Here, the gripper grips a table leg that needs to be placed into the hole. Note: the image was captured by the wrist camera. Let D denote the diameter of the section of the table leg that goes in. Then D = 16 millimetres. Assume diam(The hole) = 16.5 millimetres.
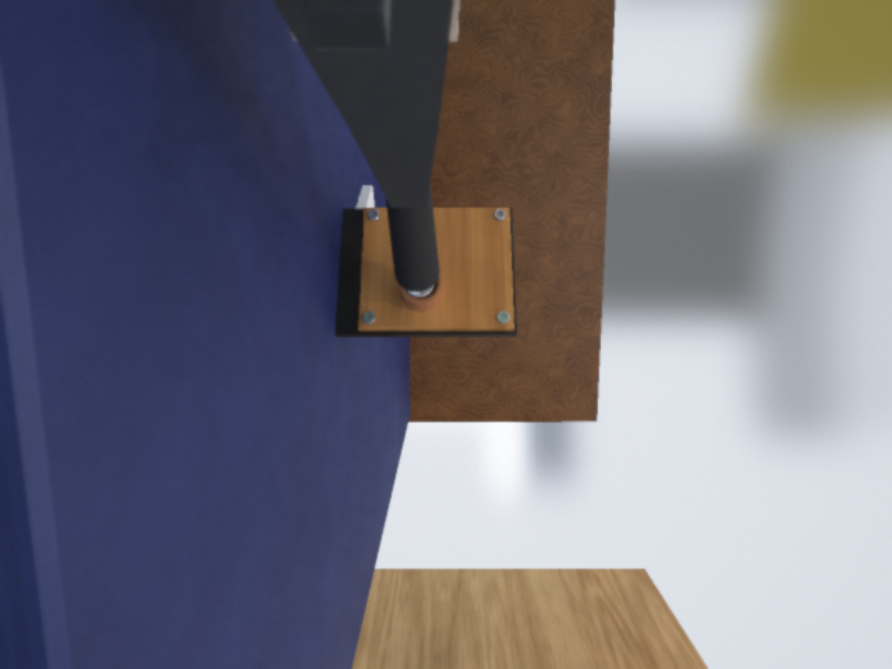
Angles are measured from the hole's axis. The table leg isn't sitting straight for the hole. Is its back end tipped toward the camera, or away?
Away

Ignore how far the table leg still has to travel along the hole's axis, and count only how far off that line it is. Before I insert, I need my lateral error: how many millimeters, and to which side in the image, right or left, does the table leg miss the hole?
1.2 mm, left

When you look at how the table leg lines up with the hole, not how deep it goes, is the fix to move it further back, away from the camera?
Yes

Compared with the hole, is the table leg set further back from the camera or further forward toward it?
Further forward

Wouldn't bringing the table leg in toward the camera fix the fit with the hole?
No
